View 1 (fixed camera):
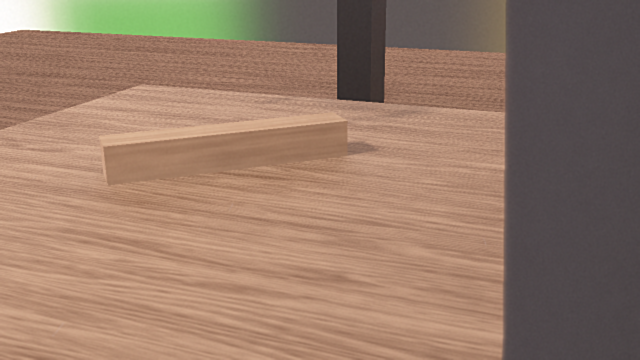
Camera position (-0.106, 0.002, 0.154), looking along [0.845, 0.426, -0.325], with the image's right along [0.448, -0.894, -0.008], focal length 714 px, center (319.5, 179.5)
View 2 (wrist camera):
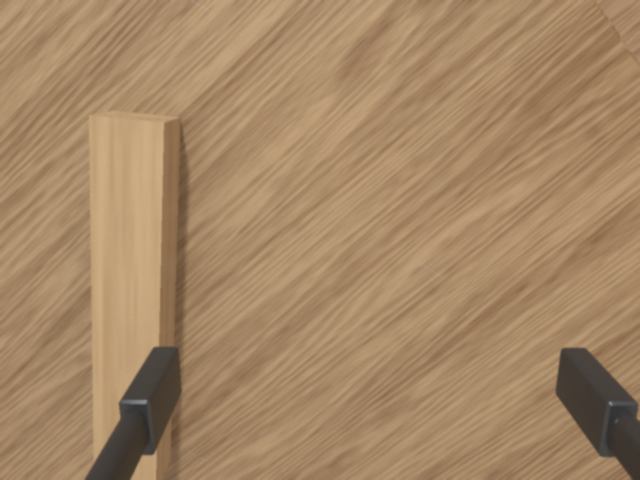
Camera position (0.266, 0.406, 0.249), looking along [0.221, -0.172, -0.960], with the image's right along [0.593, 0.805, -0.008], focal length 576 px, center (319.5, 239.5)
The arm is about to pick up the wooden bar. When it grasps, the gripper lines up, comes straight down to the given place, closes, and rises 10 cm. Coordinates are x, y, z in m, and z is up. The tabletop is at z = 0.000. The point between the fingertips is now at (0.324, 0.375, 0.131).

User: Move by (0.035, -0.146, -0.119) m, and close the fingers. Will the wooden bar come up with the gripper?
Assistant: Yes

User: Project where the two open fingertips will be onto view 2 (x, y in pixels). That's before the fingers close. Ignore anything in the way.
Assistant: (57, 459) and (234, 460)

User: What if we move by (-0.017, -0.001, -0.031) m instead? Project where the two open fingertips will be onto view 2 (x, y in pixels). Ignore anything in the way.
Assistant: (163, 271) and (478, 272)
